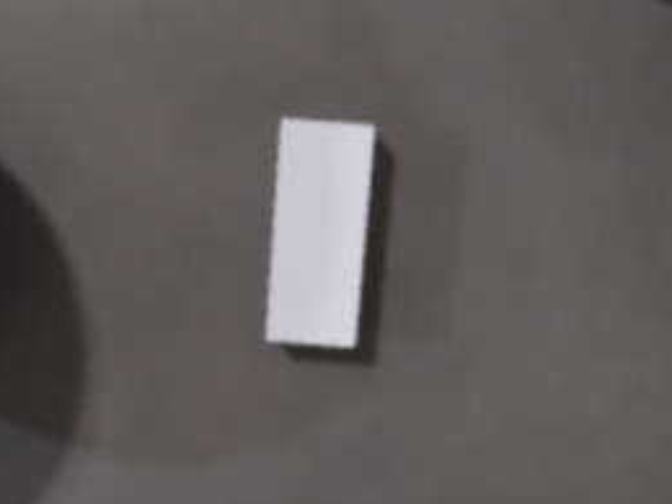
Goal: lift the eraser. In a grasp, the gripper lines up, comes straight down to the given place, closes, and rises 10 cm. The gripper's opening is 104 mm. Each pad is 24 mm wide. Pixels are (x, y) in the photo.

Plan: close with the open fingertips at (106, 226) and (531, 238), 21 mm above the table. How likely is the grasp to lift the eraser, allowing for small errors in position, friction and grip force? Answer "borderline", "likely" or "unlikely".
unlikely
